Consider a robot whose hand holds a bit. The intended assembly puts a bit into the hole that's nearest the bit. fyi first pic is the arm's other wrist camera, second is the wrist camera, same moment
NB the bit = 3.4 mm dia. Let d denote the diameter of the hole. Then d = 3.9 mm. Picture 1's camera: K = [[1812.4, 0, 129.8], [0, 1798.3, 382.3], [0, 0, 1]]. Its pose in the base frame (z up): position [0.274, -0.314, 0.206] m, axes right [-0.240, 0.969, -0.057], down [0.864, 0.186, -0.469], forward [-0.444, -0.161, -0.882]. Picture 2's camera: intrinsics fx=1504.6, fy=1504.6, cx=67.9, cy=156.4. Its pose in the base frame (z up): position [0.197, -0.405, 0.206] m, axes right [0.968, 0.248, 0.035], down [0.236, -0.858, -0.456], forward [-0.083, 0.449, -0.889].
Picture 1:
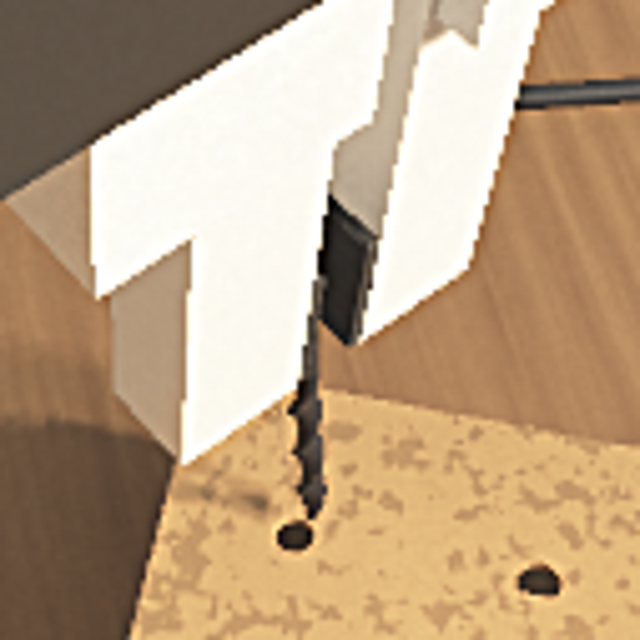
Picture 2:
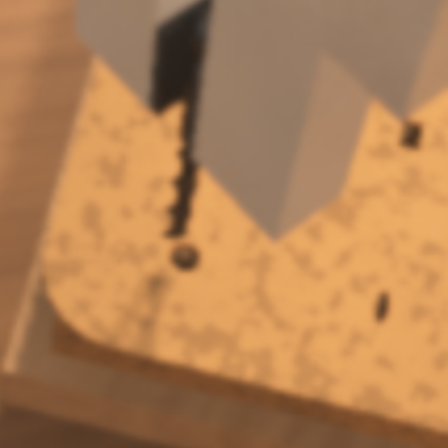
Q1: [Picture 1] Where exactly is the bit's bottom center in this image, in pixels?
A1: [311, 506]
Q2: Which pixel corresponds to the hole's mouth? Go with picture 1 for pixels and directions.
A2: [294, 534]
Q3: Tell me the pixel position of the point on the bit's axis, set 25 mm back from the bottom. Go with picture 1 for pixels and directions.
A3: [303, 391]
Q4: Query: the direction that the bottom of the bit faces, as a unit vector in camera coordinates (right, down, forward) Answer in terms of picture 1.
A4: [0.11, 0.49, 0.86]
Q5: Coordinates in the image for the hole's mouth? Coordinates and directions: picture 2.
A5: [184, 258]
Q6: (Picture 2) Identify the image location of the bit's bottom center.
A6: [174, 234]
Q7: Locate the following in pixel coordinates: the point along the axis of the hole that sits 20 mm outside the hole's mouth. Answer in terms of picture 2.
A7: [202, 190]
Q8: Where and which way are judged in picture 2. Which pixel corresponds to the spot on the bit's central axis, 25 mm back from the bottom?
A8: [189, 155]
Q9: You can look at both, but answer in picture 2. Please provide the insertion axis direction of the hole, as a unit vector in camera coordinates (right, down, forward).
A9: [-0.03, 0.46, 0.89]
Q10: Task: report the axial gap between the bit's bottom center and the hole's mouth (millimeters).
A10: 3.4 mm
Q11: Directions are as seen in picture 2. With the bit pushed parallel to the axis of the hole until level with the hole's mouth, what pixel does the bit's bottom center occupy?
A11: [171, 245]
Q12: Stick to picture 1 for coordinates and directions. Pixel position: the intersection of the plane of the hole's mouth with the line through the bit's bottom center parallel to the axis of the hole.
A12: [310, 519]
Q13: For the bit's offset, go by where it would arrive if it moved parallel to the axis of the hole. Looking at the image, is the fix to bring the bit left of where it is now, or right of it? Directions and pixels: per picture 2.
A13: The fix is to bring it right.
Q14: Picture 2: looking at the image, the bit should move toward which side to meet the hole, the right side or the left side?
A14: the right side
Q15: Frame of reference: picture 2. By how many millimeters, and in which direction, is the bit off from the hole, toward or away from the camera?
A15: 1.3 mm away from the camera
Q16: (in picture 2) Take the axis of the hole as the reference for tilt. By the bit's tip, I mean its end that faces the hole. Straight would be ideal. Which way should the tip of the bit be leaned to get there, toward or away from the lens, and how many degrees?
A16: Toward the lens, 4°
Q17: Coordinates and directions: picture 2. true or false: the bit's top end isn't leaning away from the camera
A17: true
